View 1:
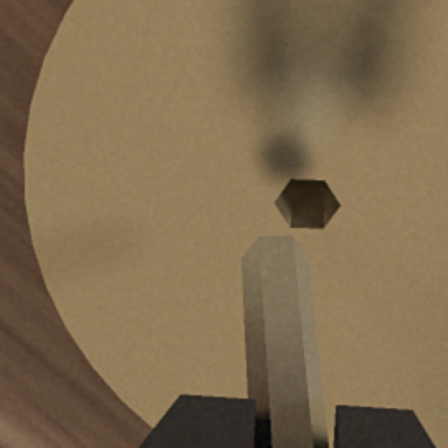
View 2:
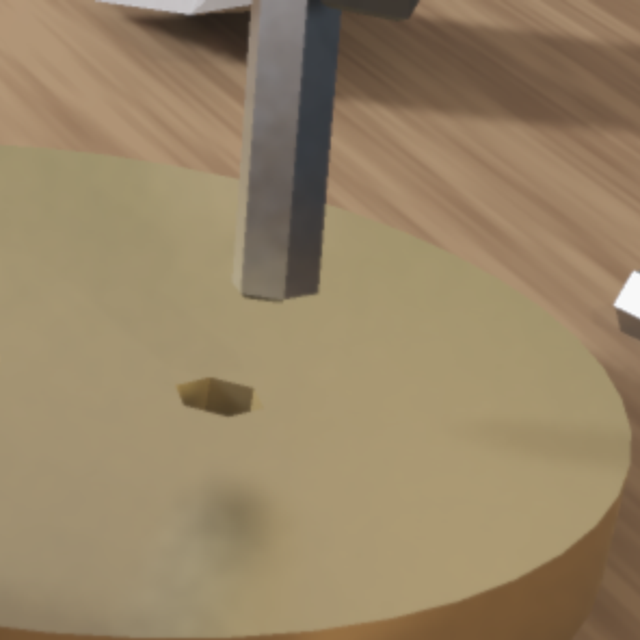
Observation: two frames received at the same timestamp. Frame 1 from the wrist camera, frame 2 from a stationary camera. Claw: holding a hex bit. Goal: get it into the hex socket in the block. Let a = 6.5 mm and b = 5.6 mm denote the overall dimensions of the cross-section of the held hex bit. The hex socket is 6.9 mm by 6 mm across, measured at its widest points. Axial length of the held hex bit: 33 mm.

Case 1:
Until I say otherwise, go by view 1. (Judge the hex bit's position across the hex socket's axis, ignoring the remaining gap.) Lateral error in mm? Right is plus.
-2.8 mm
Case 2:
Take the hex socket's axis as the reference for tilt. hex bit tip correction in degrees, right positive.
6.8
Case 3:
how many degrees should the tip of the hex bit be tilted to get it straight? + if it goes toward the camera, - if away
-5.4°
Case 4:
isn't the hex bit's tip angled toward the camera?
yes
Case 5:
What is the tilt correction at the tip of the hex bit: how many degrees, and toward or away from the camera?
5.4° away from the camera
